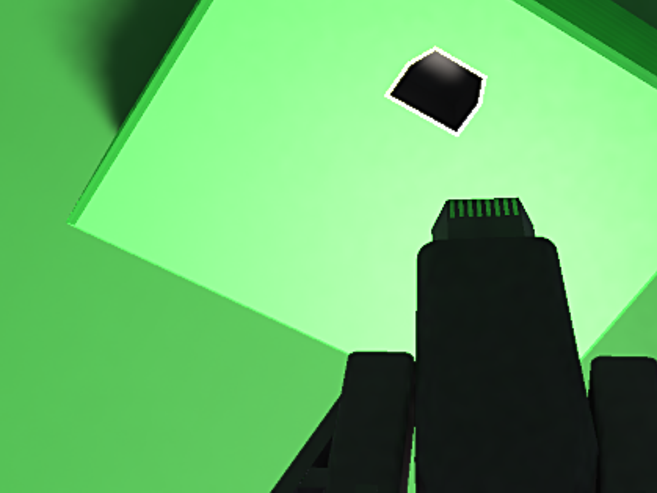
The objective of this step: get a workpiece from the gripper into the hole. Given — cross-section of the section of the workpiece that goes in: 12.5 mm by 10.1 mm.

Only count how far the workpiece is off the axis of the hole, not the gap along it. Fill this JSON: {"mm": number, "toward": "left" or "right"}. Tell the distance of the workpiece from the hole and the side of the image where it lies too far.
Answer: {"mm": 4.5, "toward": "right"}
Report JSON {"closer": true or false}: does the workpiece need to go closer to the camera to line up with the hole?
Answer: {"closer": false}
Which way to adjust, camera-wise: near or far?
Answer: Far.
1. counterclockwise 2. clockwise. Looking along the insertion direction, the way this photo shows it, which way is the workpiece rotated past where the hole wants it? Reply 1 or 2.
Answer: 1
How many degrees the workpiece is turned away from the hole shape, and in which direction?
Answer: 34° counterclockwise
